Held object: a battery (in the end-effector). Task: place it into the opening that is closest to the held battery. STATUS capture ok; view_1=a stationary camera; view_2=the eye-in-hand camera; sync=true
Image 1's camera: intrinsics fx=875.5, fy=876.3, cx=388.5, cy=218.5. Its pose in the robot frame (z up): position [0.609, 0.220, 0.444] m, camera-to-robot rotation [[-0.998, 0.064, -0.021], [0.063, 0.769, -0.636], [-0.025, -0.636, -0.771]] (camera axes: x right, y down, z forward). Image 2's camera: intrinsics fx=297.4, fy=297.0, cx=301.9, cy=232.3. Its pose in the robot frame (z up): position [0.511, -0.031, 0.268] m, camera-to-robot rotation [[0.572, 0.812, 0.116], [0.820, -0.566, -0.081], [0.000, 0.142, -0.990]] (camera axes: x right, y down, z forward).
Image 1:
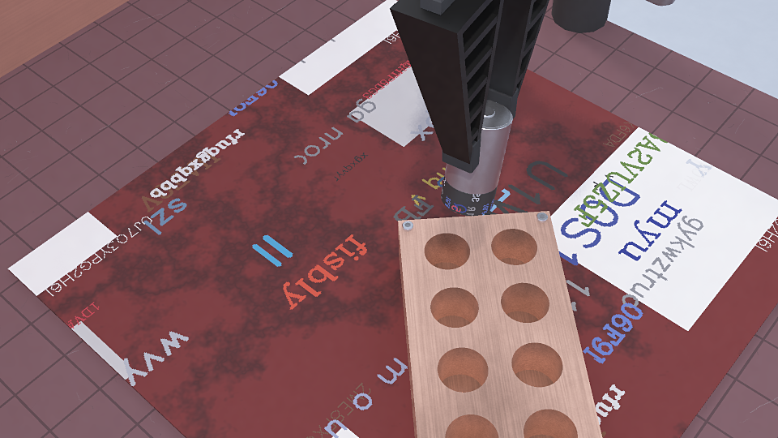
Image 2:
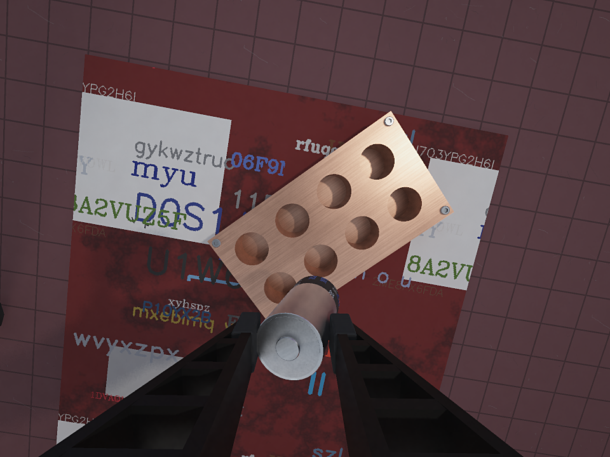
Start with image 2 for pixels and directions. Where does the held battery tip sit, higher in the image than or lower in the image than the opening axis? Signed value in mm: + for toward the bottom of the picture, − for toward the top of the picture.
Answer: 0.6

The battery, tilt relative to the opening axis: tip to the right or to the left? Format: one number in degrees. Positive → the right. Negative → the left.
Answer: 14

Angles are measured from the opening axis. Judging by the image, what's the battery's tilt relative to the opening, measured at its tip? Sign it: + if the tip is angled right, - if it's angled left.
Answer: 14°

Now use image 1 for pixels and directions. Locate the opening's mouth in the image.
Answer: (454, 307)

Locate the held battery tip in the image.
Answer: (467, 199)

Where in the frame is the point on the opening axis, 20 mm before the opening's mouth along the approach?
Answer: (455, 286)

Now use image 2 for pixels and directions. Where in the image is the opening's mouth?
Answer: (320, 261)

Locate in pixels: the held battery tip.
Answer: (315, 299)

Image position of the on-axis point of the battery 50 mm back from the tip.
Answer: (288, 347)

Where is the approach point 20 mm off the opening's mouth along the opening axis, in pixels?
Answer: (322, 267)

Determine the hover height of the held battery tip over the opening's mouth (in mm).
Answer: 83.3 mm

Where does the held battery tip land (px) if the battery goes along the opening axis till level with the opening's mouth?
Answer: (310, 261)

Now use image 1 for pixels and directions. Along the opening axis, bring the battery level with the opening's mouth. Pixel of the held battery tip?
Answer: (460, 296)

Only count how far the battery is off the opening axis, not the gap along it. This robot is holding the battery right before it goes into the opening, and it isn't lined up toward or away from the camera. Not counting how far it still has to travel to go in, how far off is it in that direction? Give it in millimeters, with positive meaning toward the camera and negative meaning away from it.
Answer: -7.5 mm

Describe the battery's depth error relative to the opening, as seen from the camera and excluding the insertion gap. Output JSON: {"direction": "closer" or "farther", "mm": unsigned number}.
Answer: {"direction": "farther", "mm": 7.5}
